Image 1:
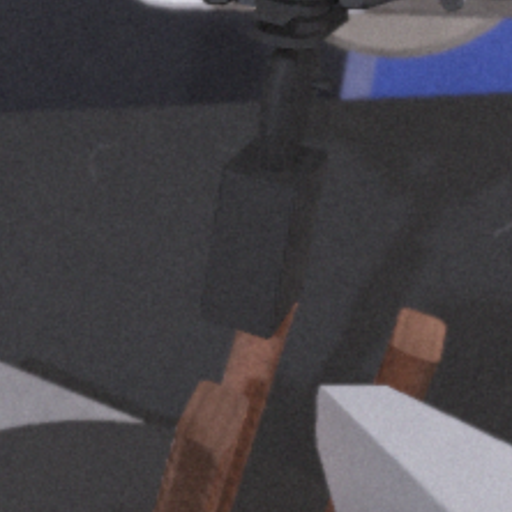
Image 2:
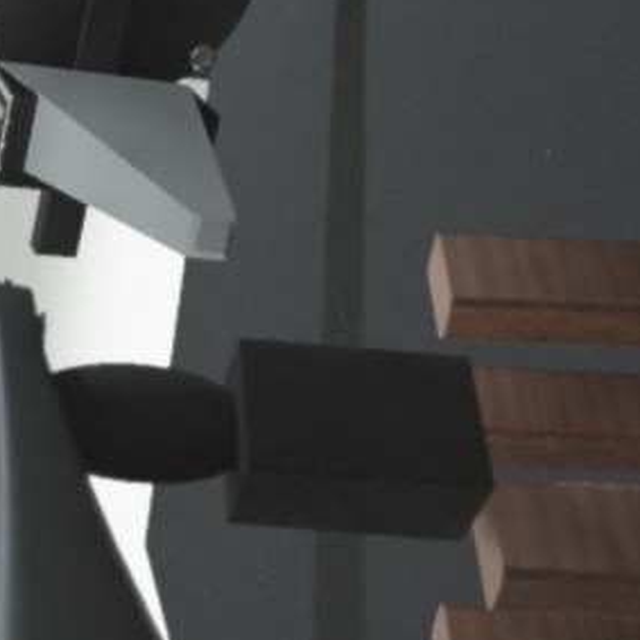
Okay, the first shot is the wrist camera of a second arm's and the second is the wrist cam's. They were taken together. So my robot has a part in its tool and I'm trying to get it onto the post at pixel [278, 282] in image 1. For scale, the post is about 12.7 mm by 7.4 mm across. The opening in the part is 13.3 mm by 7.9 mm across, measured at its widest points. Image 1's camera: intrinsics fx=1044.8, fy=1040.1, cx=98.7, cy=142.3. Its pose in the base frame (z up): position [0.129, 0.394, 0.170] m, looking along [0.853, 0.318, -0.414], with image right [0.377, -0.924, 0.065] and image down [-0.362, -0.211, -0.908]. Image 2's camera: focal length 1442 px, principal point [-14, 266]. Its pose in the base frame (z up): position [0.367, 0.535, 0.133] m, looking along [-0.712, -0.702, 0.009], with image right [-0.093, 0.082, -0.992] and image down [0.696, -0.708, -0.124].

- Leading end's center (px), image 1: [251, 305]
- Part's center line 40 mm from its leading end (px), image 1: [295, 61]
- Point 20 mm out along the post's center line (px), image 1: [310, 177]
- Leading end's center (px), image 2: [465, 448]
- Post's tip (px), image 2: [486, 542]
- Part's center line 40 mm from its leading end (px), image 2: [89, 418]
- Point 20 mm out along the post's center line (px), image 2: [287, 531]
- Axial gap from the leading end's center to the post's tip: 1.0 mm
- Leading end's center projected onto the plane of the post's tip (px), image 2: [475, 448]
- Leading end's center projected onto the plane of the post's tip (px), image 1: [250, 310]
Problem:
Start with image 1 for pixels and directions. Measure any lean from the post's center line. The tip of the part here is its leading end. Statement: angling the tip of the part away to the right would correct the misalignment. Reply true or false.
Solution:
false
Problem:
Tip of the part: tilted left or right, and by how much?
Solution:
Right by 6°
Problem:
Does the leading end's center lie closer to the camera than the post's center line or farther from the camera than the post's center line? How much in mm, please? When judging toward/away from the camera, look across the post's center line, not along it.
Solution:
Closer, 10.4 mm
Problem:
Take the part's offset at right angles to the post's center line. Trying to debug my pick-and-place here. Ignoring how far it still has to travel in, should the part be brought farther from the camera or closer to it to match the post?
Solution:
Farther
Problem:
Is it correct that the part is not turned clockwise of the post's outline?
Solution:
No
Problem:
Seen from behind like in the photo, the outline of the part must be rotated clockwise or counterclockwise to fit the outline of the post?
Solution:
counterclockwise
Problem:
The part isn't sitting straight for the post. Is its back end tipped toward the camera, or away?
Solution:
Away
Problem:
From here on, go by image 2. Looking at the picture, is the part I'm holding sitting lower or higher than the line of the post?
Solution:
higher
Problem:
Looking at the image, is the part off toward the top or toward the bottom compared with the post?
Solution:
It's off toward the top of the image.
